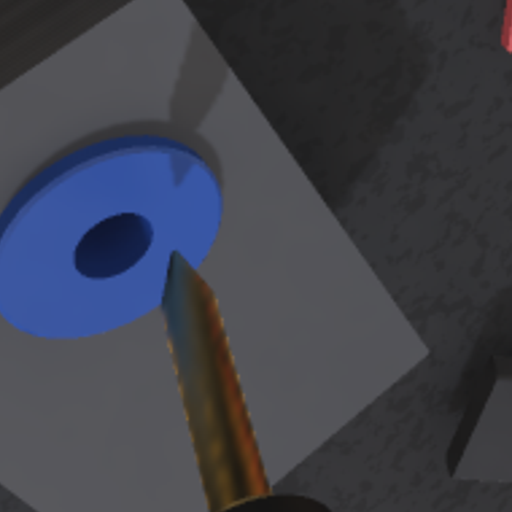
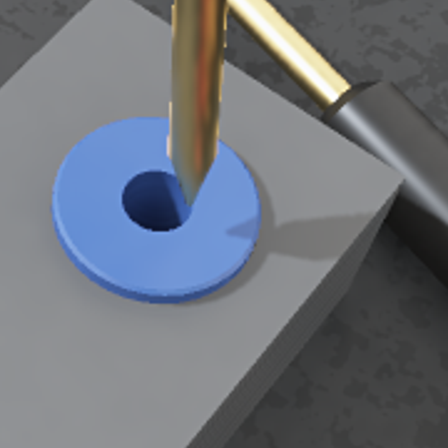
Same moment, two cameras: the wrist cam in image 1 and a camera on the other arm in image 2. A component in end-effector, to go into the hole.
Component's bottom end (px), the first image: [174, 252]
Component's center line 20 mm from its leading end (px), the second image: [198, 40]
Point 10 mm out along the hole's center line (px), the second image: [171, 145]
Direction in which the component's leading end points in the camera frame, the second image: [0.07, 0.72, 0.69]
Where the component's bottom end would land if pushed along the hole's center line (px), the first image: [153, 224]
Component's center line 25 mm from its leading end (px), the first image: [229, 462]
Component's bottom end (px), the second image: [189, 203]
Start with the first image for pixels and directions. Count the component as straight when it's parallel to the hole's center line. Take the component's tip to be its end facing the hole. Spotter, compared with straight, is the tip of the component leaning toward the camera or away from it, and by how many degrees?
Away from the camera, 6.8°
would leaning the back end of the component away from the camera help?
yes
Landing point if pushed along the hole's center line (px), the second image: [182, 226]
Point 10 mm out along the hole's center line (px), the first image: [162, 314]
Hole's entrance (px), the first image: [114, 246]
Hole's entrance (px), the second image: [157, 200]
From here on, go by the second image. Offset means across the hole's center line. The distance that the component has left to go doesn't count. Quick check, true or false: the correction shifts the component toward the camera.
False
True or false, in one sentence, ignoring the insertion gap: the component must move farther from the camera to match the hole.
True, it must move farther from the camera.
